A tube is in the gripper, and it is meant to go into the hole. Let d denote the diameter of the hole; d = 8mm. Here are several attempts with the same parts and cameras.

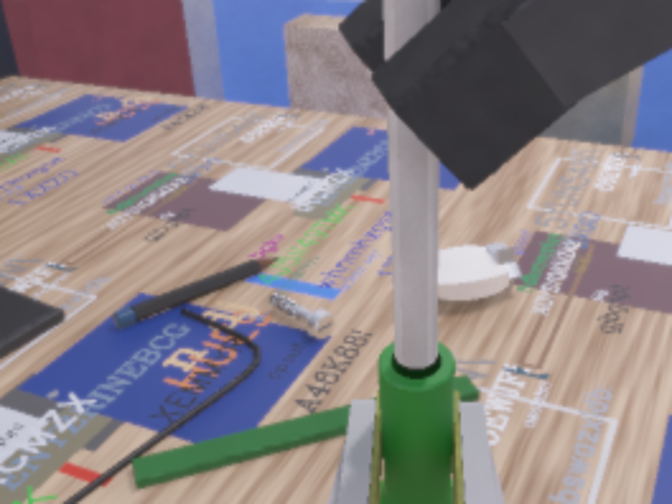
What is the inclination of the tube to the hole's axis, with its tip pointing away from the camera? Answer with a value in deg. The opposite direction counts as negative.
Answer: 0
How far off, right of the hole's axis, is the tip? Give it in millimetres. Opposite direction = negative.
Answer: 0
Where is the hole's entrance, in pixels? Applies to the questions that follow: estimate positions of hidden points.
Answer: (416, 360)
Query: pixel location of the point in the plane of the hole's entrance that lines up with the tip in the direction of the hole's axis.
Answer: (416, 360)
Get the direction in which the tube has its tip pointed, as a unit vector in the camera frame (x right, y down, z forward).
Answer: [0.05, 0.80, 0.60]

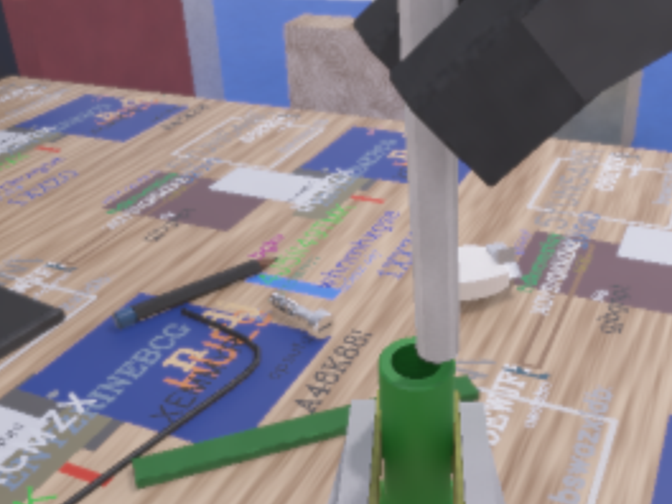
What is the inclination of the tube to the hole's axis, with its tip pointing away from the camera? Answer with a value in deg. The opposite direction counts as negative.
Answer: +1
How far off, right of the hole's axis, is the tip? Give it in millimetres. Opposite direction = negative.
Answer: +3
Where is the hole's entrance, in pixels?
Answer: (416, 360)
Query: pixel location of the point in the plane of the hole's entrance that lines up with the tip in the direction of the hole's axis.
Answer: (437, 357)
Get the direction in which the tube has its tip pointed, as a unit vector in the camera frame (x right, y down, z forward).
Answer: [0.08, 0.78, 0.62]

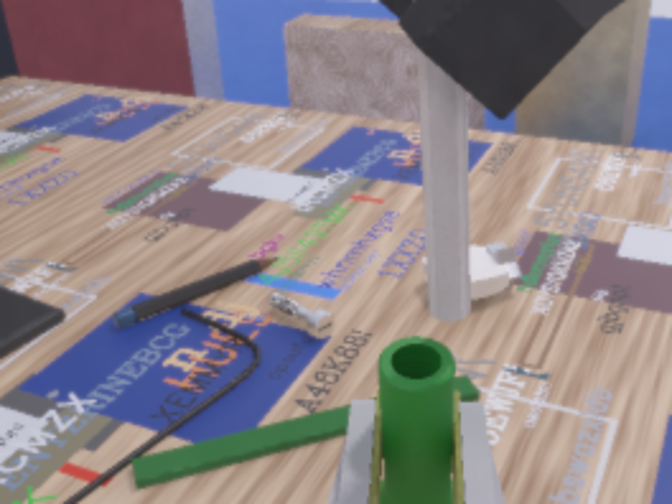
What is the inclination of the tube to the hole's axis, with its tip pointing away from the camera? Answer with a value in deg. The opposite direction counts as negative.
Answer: -5
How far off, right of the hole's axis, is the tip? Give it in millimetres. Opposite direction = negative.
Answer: +5
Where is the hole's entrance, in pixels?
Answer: (416, 360)
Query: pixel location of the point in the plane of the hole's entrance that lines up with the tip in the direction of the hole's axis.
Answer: (449, 332)
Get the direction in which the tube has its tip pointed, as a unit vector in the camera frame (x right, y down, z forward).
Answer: [0.08, 0.84, 0.53]

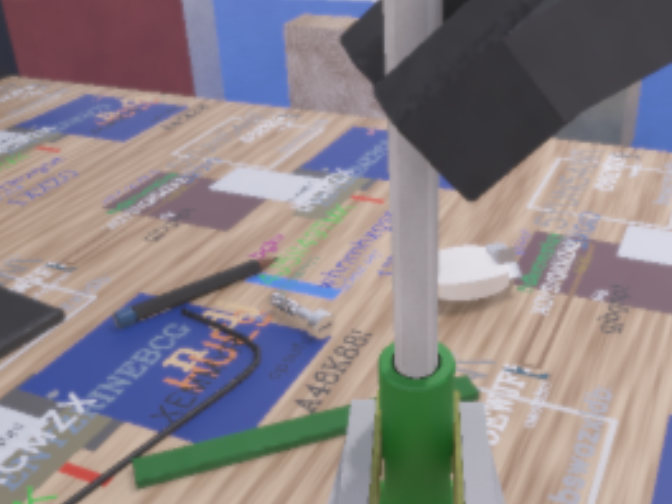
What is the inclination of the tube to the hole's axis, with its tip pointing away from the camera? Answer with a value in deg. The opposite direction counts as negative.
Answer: 0
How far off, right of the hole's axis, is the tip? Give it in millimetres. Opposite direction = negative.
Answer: 0
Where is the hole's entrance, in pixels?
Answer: (416, 360)
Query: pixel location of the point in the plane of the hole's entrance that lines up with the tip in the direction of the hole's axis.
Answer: (416, 363)
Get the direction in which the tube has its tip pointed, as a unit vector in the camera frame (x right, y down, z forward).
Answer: [0.05, 0.80, 0.60]

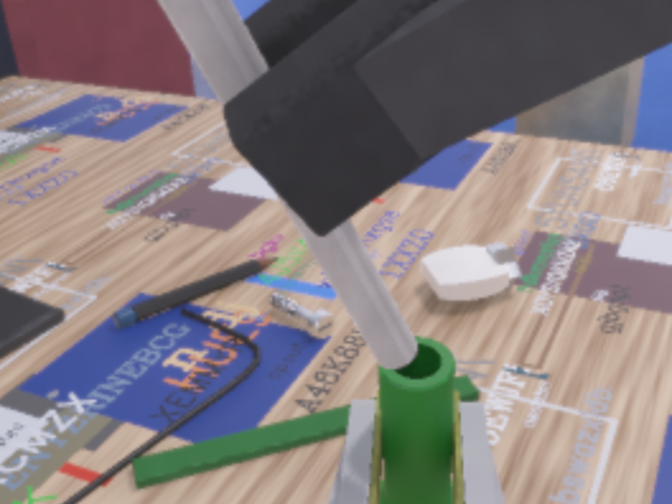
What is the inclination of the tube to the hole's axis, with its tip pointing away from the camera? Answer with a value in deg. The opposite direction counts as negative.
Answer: +7
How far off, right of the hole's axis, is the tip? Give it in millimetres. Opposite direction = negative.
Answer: -3
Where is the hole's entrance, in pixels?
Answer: (416, 360)
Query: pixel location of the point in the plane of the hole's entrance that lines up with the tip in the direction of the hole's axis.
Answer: (397, 373)
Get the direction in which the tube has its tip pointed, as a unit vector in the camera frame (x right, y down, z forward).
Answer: [0.37, 0.67, 0.64]

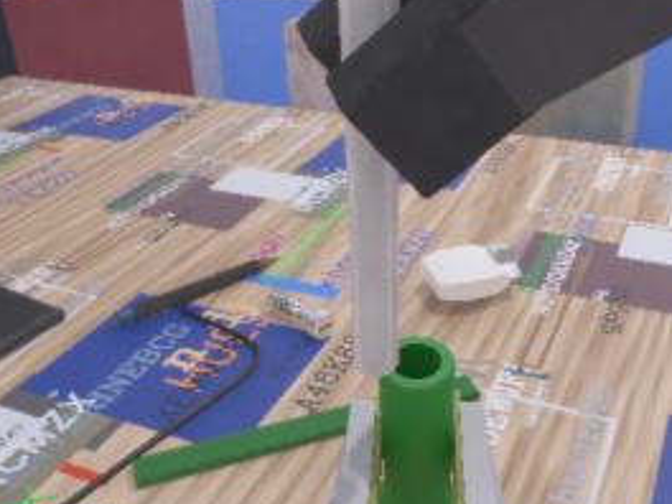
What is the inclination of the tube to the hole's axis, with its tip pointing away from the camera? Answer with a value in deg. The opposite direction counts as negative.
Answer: +1
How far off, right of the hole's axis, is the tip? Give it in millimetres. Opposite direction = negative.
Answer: -6
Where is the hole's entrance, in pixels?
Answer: (416, 360)
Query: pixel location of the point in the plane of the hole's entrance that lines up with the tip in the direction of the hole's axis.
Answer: (376, 376)
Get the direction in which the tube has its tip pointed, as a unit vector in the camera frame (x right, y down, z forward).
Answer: [0.03, 0.79, 0.61]

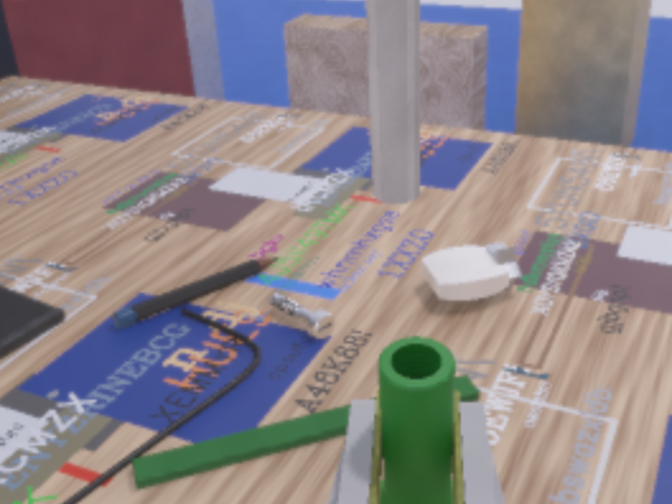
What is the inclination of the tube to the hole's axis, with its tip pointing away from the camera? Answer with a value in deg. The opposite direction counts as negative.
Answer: -4
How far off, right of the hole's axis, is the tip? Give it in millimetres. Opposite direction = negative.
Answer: -2
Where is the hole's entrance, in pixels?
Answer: (416, 360)
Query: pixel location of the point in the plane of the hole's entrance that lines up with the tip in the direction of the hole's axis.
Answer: (400, 344)
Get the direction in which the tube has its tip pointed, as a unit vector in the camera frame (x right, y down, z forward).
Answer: [0.04, 0.83, 0.55]

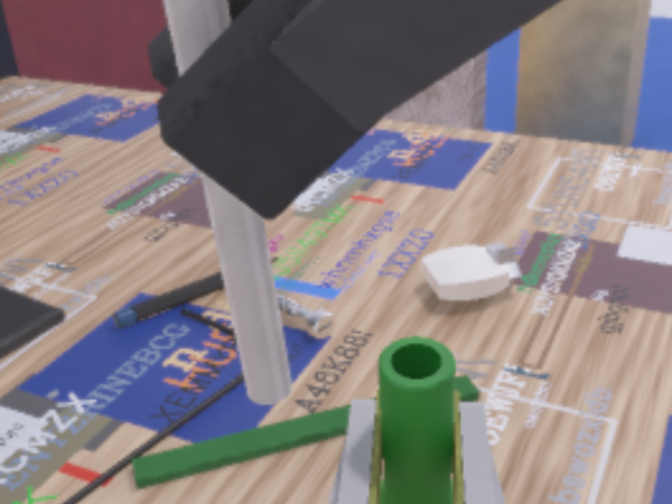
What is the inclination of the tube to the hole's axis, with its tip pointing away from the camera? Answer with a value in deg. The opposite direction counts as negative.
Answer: -2
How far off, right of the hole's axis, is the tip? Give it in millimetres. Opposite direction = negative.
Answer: -23
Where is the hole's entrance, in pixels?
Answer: (416, 360)
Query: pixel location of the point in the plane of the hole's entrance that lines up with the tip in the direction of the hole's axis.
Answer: (271, 401)
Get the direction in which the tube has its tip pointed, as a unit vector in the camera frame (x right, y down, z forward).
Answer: [0.07, 0.81, 0.58]
